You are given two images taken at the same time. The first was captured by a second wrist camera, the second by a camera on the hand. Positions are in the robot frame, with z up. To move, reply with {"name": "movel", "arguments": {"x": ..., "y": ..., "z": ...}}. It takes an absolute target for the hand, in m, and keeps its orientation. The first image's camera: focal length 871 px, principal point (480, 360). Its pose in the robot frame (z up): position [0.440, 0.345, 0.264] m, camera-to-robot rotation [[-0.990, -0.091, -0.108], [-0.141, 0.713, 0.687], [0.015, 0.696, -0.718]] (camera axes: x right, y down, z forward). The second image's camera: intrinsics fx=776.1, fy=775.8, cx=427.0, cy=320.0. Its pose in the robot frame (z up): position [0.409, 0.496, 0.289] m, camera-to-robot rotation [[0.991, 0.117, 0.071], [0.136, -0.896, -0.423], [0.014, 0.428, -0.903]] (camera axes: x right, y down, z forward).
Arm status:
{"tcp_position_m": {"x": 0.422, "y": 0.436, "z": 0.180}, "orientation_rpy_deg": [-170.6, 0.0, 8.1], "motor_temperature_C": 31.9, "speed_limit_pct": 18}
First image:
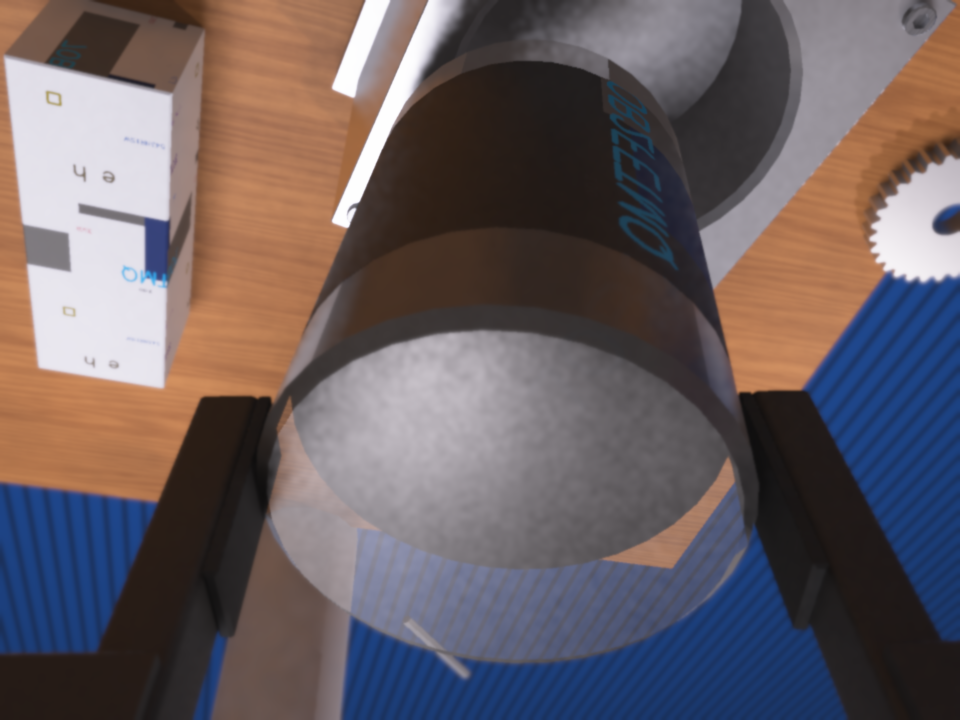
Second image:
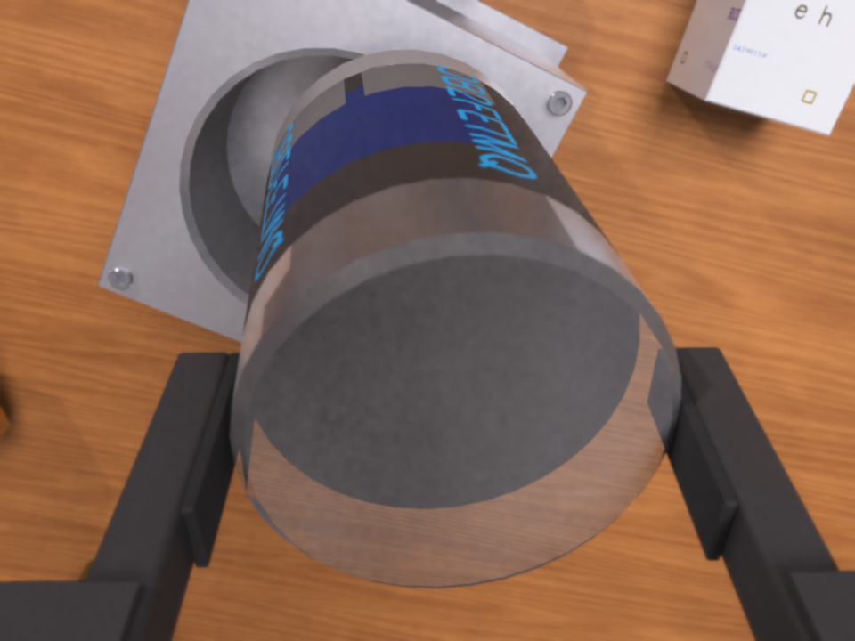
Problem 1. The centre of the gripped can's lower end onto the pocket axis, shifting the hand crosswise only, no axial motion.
{"name": "movel", "arguments": {"x": 0.403, "y": 0.424, "z": 0.180}}
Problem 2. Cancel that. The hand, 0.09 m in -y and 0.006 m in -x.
{"name": "movel", "arguments": {"x": 0.416, "y": 0.346, "z": 0.180}}
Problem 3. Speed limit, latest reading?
18%
